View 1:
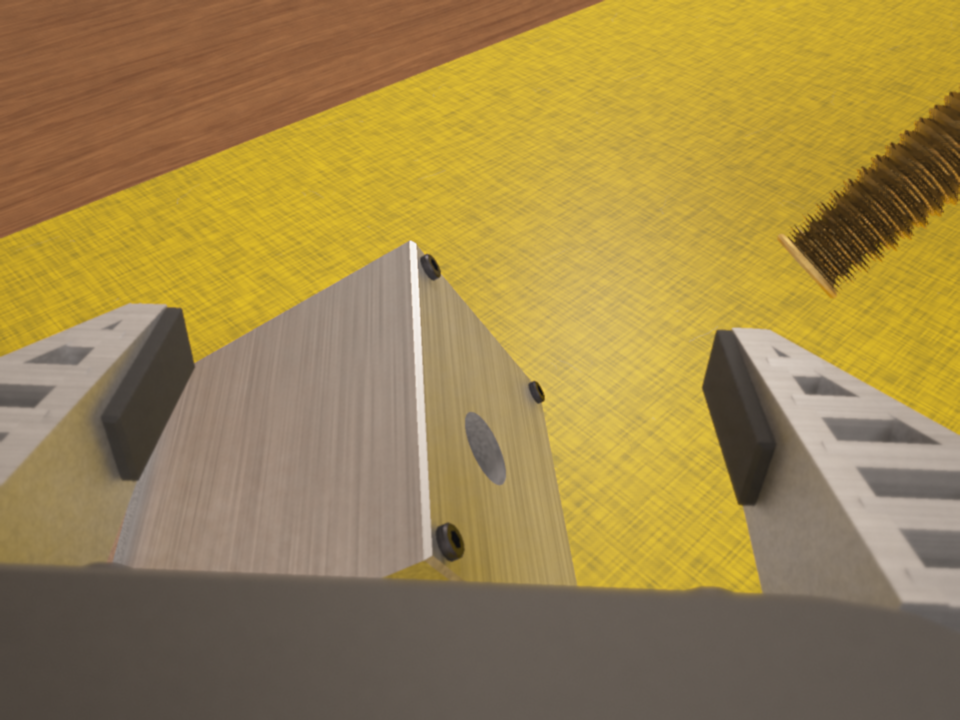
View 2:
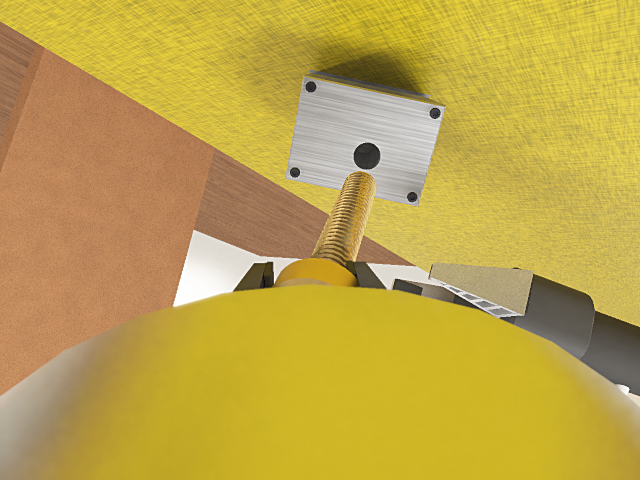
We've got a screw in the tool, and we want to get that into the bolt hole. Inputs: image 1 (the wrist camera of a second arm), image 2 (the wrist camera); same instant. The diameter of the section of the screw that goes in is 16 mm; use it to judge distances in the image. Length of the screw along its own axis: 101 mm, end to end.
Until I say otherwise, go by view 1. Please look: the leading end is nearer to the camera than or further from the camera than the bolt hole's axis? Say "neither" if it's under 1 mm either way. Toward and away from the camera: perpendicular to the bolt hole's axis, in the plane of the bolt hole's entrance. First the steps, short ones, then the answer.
Leading end at [803, 268], bolt hole at [485, 448]
Gap along the axis ≈ 70.8 mm
Pushed straight in, it lands at [476, 422]
Its miss has a component of 2.4 px further from the camera
Scale that way ≈ 1.64 px/mm
Offset = 2.4 / 1.64 = 1.5 mm
Final answer: further
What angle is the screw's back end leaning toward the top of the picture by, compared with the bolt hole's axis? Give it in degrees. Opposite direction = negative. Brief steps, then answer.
Leading end at [803, 268]
20 mm back along its center line: [898, 192]
If it were straight, that would be at [913, 216]
The difference has a component of 28.3 px toward the top of the picture
At about 5.68 px/mm, that's 28.3 / 5.68 = 5.0 mm
Its back end leans asin(5.0 / 20) = 14° that way, so its leading end points toward the bottom of the picture
Final answer: 14
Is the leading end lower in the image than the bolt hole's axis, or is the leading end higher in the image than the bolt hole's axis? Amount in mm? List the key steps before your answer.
Leading end at [803, 268], bolt hole at [485, 448]
Gap along the axis ≈ 70.8 mm
Pushed straight in, it lands at [476, 422]
Its miss has a component of 26.7 px toward the top of the picture
Scale that way ≈ 4.78 px/mm
Offset = 26.7 / 4.78 = 5.6 mm
Final answer: 5.6 mm higher
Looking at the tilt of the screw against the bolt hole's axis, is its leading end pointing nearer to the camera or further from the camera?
further
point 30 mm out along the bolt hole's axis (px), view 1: [615, 388]
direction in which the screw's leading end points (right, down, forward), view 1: [-0.69, 0.63, 0.35]
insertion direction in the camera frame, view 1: [-0.85, 0.42, 0.31]
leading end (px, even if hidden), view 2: [360, 185]
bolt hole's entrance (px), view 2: [366, 156]
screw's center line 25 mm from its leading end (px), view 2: [351, 209]
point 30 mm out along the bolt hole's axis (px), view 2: [368, 165]
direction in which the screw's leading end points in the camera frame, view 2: [0.22, -0.50, 0.83]
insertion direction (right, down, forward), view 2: [0.05, -0.33, 0.94]
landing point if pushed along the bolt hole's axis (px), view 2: [357, 159]
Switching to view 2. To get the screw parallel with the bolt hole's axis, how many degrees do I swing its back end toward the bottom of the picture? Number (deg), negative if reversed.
-11
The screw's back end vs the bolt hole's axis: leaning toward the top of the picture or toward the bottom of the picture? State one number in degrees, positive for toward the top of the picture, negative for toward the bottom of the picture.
-11
